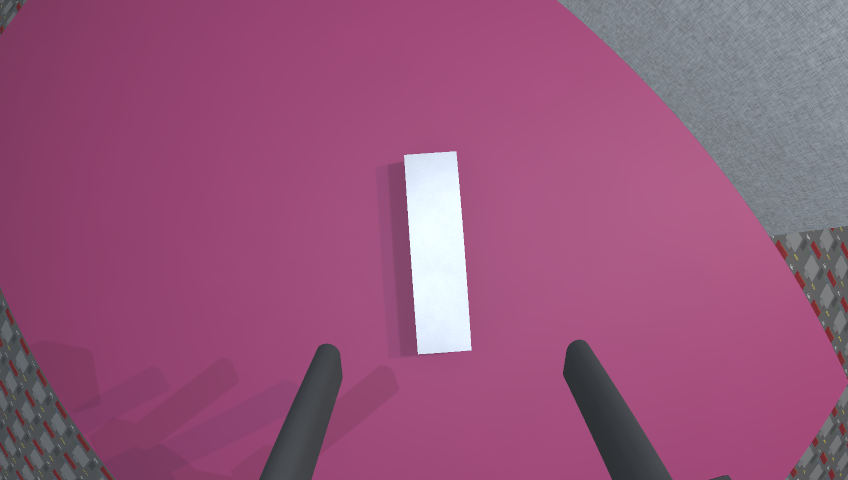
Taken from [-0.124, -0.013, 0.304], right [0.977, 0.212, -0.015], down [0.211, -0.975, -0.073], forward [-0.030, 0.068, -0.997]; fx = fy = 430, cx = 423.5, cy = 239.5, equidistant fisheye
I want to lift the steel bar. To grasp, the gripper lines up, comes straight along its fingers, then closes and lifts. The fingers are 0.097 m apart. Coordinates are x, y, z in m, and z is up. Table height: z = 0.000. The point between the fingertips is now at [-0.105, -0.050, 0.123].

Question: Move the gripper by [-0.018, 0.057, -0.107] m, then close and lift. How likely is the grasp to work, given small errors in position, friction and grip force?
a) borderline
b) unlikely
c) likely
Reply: a

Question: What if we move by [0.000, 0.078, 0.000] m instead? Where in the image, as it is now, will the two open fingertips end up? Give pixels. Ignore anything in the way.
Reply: [380, 187] and [597, 188]

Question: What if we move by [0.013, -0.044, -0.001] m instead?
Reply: [352, 459] and [564, 453]

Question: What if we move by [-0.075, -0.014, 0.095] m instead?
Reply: [38, 392] and [347, 447]

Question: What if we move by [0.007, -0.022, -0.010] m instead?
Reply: [352, 408] and [560, 403]

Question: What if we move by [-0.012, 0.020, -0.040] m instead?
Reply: [342, 306] and [528, 304]

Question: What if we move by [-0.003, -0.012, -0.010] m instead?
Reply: [335, 383] and [545, 381]

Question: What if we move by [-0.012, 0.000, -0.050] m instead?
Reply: [339, 340] and [517, 339]

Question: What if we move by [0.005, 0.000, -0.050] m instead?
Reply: [369, 347] and [546, 344]
